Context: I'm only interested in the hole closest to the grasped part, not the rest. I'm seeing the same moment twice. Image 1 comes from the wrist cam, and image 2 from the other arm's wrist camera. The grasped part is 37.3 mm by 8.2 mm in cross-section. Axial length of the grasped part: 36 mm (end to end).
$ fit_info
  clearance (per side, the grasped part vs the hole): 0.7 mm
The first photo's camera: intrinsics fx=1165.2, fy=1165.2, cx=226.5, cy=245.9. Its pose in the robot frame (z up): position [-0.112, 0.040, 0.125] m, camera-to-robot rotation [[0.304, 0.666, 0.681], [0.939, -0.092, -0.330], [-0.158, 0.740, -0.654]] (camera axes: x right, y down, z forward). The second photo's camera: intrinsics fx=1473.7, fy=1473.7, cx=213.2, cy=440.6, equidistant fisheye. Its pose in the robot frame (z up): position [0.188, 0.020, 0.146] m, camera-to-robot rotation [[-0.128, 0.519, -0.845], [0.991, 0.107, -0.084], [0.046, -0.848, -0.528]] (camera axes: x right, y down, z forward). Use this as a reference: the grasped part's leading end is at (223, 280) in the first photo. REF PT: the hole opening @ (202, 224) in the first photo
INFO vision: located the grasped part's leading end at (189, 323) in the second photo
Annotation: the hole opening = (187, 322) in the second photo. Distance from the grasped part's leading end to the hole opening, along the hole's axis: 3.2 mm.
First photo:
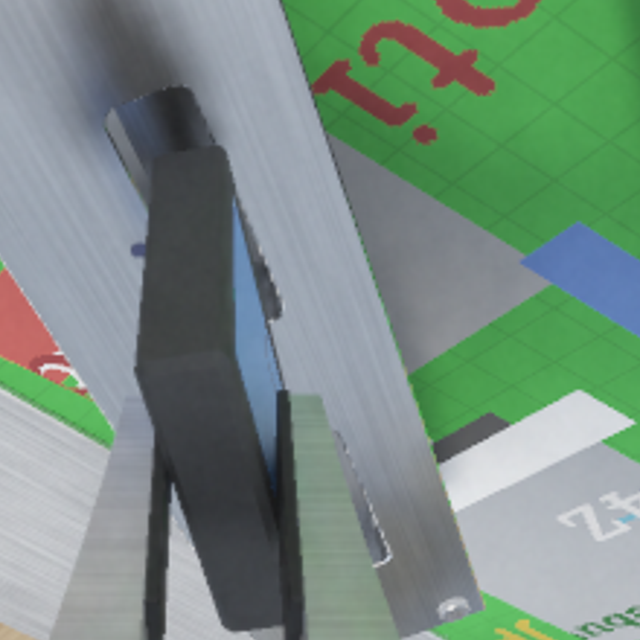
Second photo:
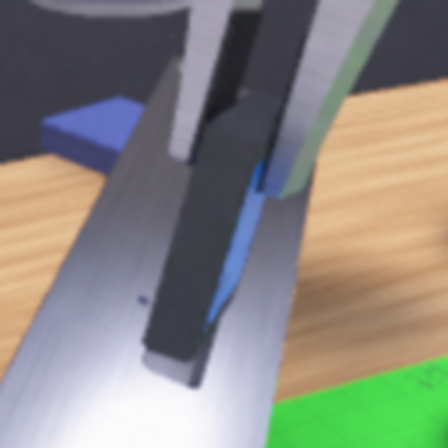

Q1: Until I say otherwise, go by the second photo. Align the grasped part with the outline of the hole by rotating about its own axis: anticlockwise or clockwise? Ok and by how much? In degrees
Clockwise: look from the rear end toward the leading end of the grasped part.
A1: 7° anticlockwise
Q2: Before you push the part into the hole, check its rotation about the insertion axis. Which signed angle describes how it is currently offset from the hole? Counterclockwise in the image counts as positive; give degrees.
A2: -7°
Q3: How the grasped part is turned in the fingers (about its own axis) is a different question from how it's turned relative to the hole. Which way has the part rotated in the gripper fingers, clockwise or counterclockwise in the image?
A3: Counterclockwise
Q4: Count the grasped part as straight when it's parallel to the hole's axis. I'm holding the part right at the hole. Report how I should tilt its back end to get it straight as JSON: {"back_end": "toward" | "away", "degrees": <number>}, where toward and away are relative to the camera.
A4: {"back_end": "toward", "degrees": 9}
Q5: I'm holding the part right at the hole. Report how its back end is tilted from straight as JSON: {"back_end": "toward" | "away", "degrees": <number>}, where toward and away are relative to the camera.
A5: {"back_end": "away", "degrees": 9}
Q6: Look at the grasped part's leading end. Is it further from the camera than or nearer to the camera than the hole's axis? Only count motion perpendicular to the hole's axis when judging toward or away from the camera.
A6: nearer
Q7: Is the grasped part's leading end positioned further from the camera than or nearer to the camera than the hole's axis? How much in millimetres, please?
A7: 6 mm nearer
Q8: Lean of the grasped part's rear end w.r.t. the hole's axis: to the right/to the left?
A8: left
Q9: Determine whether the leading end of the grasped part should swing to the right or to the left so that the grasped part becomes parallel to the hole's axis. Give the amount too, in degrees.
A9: 9° left
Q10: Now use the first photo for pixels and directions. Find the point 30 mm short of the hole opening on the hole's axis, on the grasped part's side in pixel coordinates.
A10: (258, 423)
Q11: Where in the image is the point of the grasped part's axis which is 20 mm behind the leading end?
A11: (224, 397)
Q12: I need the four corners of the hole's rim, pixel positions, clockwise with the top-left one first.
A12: (100, 115), (186, 81), (286, 315), (215, 342)
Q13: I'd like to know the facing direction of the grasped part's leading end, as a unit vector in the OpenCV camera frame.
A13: [-0.01, -0.58, 0.81]
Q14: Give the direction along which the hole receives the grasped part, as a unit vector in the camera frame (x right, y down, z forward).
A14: [-0.20, -0.66, 0.73]
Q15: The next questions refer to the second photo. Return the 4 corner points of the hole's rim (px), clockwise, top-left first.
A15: (178, 260), (228, 283), (198, 393), (140, 366)
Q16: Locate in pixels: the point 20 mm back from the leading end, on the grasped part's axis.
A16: (225, 206)
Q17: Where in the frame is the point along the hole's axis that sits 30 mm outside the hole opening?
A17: (265, 168)
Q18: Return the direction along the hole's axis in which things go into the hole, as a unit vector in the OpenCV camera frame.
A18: [-0.41, 0.75, 0.52]
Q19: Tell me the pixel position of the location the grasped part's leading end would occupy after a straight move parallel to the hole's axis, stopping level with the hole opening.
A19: (181, 339)
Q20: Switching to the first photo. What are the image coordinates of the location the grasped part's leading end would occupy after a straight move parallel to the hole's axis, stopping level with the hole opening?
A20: (218, 261)
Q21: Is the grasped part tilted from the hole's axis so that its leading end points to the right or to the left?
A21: right
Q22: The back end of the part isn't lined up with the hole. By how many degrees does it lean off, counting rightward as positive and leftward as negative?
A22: -10°
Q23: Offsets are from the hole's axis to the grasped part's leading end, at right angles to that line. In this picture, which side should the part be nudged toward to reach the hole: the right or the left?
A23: It should be nudged toward the left.
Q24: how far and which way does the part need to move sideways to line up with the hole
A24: 1 mm left
